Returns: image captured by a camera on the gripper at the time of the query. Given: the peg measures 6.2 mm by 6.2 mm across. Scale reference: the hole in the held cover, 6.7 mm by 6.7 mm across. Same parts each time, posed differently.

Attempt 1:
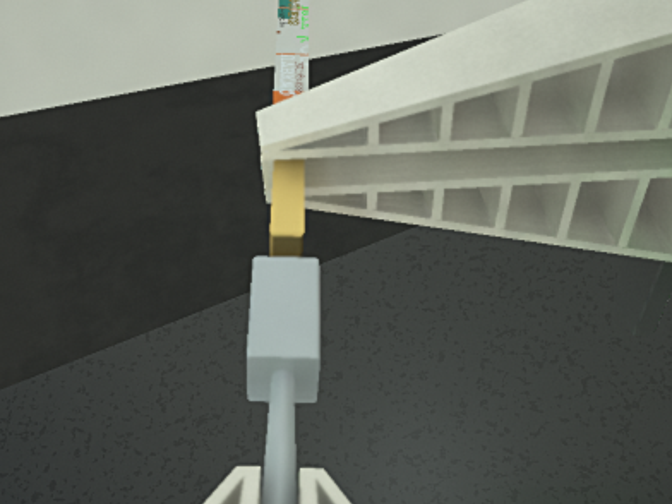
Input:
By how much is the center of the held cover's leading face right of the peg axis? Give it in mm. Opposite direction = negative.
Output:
0
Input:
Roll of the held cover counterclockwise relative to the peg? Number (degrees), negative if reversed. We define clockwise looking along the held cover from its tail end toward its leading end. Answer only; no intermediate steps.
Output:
0
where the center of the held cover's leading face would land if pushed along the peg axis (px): (286,246)
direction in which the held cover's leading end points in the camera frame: [0.03, -0.77, 0.63]

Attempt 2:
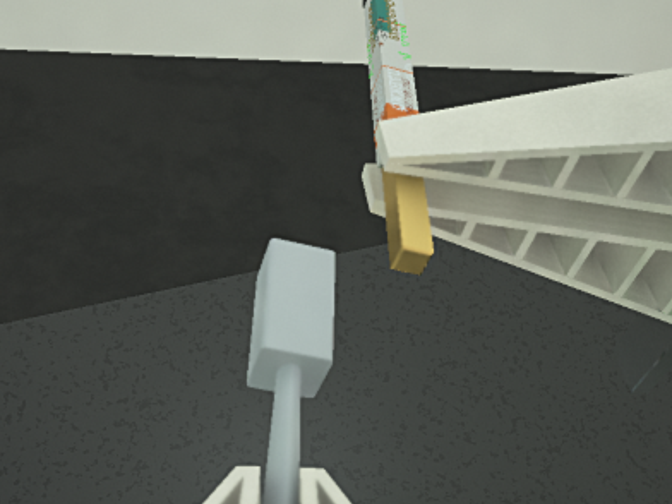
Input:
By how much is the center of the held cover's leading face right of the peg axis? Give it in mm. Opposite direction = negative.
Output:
-21
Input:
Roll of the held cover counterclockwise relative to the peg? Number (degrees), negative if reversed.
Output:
1
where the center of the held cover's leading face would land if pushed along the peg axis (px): (296,232)
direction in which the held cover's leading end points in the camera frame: [0.06, -0.82, 0.56]

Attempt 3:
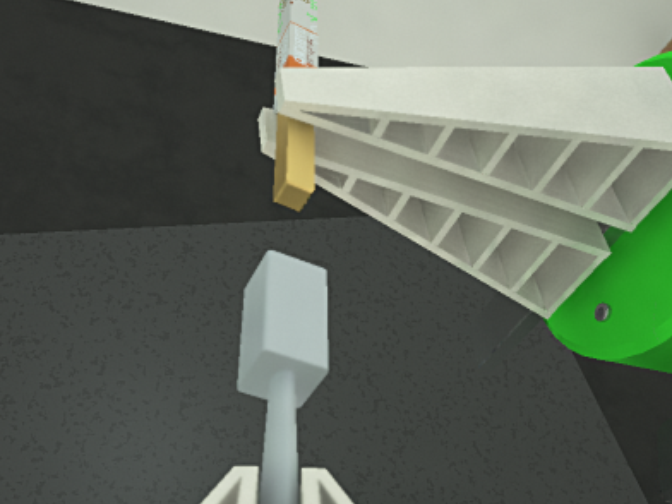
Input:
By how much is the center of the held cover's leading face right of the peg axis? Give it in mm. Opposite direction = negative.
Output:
-1
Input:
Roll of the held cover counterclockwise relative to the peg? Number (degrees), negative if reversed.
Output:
1
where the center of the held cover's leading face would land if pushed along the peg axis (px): (287,186)
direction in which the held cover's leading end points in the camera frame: [0.03, -0.77, 0.63]
